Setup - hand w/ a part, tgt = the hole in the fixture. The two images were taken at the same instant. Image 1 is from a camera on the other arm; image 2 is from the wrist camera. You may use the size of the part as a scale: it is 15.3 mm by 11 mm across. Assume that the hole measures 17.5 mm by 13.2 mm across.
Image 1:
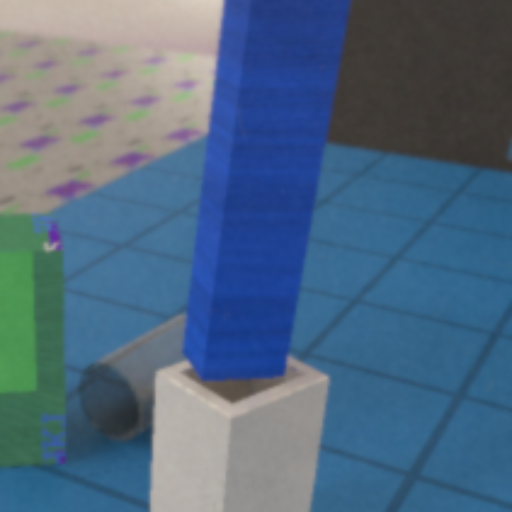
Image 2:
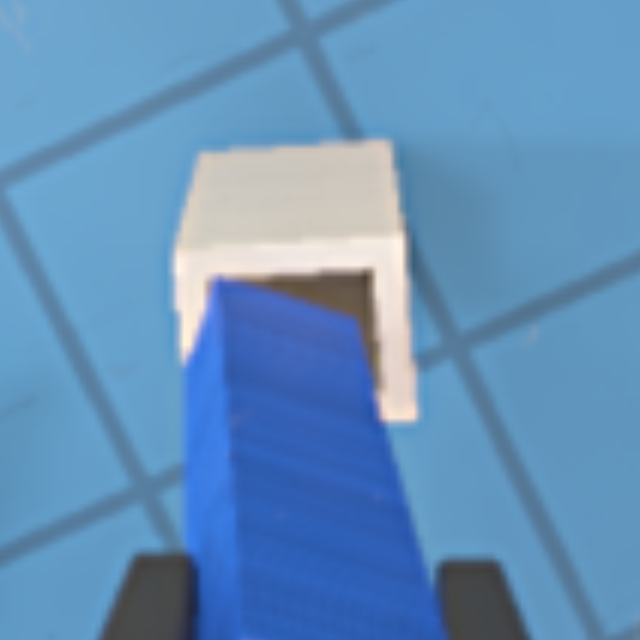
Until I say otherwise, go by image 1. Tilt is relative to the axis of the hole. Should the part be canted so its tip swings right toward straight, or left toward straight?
Right
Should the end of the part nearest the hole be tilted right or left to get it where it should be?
right
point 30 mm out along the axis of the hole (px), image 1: (257, 213)
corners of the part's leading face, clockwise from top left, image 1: (185, 356), (259, 353), (280, 377), (203, 381)
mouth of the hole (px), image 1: (242, 372)
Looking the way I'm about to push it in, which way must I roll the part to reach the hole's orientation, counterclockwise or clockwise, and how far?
Counterclockwise, 23°.
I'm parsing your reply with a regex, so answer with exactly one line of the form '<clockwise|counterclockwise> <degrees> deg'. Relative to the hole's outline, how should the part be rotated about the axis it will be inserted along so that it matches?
counterclockwise 23 deg
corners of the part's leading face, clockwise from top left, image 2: (219, 278), (348, 320), (317, 408), (189, 366)
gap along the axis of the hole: 2.1 mm
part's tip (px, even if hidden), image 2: (268, 343)
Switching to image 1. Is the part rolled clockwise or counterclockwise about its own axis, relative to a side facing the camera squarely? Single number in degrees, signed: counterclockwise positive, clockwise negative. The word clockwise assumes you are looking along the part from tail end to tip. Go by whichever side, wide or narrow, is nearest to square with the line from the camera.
24
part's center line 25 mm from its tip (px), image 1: (251, 232)
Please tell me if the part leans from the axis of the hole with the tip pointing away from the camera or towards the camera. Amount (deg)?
3° towards
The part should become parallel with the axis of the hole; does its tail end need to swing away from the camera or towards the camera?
towards
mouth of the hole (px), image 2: (295, 336)
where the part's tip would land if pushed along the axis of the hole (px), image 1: (231, 377)
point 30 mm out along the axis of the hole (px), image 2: (291, 436)
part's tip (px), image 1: (232, 366)
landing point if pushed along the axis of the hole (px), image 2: (269, 337)
